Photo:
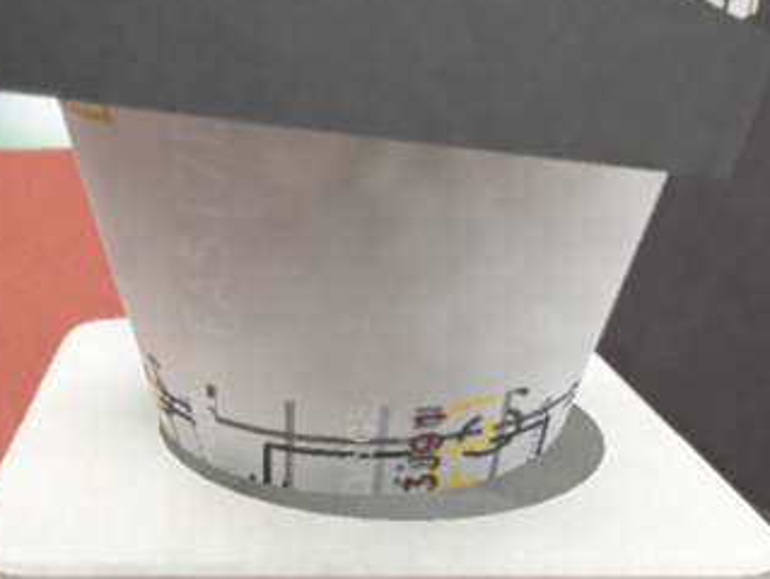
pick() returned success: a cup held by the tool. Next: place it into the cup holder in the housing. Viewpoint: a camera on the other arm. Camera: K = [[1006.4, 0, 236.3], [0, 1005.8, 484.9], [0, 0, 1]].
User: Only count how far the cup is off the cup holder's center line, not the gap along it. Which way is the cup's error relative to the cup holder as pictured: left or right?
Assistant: Left
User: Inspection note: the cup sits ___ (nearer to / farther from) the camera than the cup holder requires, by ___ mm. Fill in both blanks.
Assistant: Farther from, 3 mm
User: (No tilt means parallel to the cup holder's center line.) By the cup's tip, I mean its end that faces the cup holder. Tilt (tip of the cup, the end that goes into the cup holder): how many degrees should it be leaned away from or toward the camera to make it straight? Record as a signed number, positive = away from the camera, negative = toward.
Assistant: -4°
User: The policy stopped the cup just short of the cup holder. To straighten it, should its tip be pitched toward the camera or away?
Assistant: Its tip should be pitched toward the camera.
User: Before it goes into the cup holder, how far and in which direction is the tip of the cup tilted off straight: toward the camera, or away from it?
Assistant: 4° away from the camera
